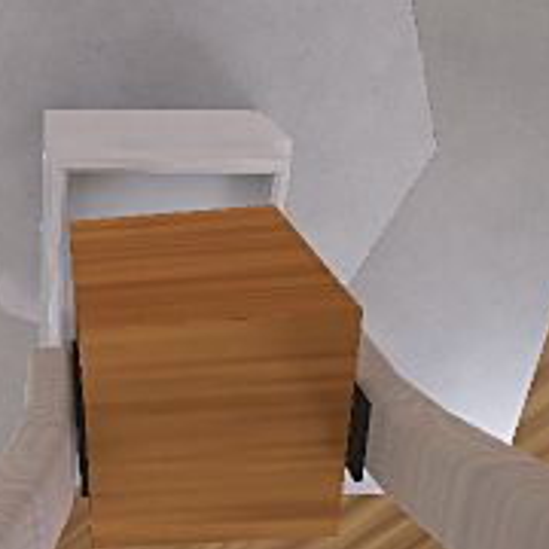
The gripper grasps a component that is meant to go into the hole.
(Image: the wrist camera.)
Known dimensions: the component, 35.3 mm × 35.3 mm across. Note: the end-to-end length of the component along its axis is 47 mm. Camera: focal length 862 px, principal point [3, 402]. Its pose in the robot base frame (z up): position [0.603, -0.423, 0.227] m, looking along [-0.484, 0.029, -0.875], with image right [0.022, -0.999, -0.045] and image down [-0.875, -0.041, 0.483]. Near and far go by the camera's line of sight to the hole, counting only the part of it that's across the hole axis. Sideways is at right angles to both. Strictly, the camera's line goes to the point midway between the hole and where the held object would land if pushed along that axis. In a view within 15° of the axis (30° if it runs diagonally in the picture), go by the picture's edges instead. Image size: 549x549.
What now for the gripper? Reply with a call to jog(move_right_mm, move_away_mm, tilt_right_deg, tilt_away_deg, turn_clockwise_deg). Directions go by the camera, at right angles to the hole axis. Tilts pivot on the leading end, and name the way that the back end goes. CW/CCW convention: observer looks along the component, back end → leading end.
jog(0.5, 0.1, 0, 0, 5)

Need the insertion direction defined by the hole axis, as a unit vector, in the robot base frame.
[0.00, 0.00, -1.00]

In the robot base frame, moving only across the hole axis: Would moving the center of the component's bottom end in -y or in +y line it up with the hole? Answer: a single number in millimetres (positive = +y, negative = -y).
-0.5

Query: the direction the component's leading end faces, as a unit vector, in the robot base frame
[0.00, 0.01, -1.00]

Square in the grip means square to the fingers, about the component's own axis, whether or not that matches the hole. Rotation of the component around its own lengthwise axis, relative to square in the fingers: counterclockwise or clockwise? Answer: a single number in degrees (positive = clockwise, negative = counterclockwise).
0.0
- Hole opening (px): [162, 272]
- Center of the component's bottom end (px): [170, 306]
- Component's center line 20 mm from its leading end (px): [187, 354]
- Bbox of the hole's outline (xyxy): [61, 173, 275, 361]
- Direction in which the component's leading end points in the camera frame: [0.04, -0.48, 0.87]
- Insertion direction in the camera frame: [0.04, -0.48, 0.87]
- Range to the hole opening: 17.9 cm
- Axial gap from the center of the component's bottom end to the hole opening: 17.8 mm
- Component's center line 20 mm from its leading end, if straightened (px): [186, 354]
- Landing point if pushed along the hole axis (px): [159, 272]
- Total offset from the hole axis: 0.5 mm
